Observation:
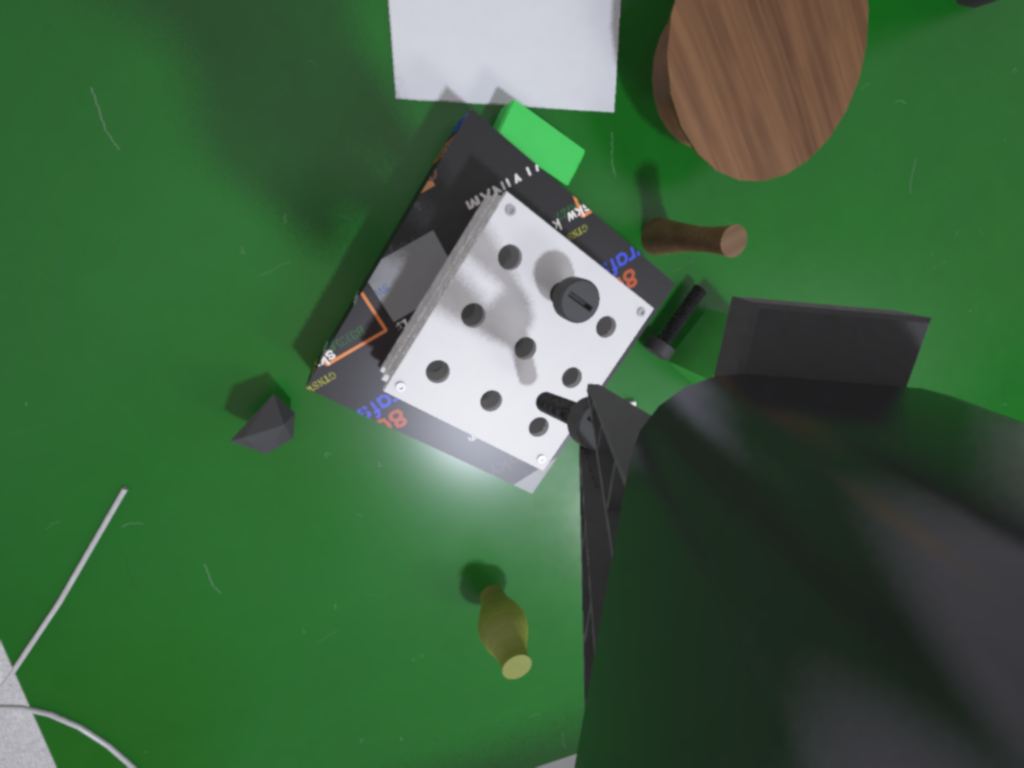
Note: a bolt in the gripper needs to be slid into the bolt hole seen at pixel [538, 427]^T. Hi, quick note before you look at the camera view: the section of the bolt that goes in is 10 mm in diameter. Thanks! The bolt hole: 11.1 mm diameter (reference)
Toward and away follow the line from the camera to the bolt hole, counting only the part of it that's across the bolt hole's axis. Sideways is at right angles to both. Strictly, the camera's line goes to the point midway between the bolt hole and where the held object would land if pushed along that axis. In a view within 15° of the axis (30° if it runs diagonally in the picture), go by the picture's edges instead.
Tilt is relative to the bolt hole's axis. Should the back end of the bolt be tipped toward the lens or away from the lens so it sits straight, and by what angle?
Away from the lens, 7°

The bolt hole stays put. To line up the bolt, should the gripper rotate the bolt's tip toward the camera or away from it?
Rotate the tip 7° toward the camera.

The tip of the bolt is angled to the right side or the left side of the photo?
It is angled to the left side.

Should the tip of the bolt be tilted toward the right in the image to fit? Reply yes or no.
yes

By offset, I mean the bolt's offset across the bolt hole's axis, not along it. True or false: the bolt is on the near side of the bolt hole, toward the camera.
True

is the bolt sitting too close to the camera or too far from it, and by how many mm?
too close to the camera, 17.0 mm

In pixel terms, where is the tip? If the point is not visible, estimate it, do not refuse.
(544, 401)

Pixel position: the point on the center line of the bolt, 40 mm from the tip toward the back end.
(586, 419)

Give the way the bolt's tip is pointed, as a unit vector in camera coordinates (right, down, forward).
[-0.33, -0.13, 0.94]

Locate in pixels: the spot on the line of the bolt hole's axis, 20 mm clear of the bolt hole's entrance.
(553, 444)

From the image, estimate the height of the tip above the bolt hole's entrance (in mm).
14.9 mm

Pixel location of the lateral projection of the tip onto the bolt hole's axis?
(549, 439)

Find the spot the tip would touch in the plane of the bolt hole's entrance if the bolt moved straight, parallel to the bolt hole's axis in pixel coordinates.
(533, 391)
